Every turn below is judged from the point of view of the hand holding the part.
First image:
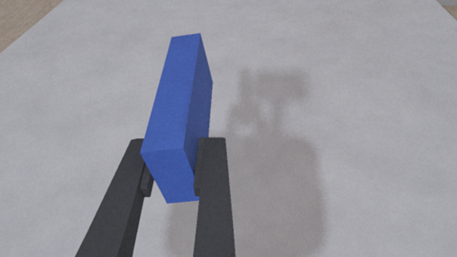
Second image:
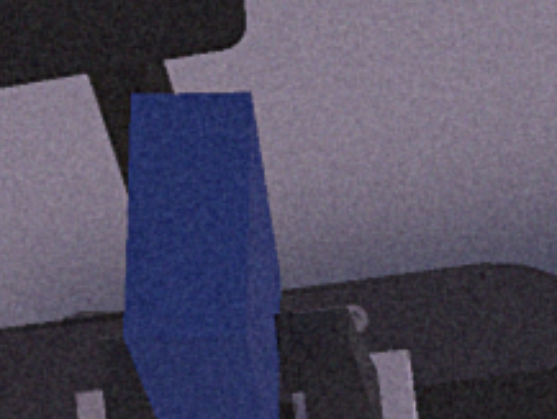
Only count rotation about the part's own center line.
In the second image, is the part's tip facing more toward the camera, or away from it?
toward

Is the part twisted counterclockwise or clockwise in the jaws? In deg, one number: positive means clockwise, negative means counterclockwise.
-8
